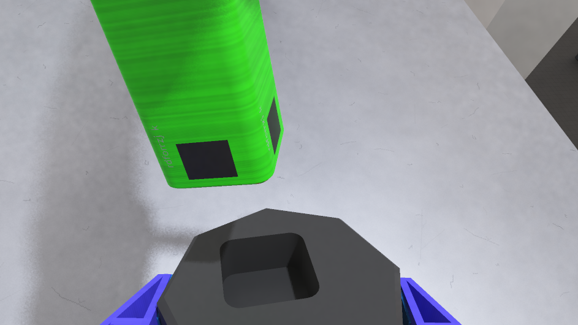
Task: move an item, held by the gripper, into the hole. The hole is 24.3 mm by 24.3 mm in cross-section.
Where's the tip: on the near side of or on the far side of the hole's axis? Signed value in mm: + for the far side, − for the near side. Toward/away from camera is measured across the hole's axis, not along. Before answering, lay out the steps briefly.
Tip at (229,156), hole at (267,266)
Gap along the axis ≈ 33.5 mm
Pushed straight in, it lands at (236,263)
Its miss has a component of 4.8 px to the far side
Scale that way ≈ 2.74 px/mm
Offset = 4.8 / 2.74 = 1.8 mm
Answer: 1.8

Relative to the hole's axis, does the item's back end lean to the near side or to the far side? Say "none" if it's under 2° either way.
none

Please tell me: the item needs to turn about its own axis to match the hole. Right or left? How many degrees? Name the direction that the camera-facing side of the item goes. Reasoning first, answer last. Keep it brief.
Across its tip, its midline runs from (185,160) to (276,153)
Matched to the hole, that would run from (183,168) to (275,145)
So it's rolled about 18° left
Answer: right, 18°

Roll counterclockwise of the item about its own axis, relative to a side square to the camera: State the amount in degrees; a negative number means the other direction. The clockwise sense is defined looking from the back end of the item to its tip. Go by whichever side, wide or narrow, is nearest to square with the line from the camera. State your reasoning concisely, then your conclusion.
Across its tip, its midline runs from (185,160) to (276,153)
Square to the camera, that would run from (183,170) to (275,143)
So it's rolled about 22° clockwise
Answer: -22

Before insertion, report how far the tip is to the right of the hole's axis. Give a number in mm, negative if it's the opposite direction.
-8.1

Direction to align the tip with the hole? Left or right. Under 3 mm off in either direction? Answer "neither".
right

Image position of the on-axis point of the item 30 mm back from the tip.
(189,21)

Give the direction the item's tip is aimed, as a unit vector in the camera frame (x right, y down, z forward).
[0.16, 0.80, 0.57]
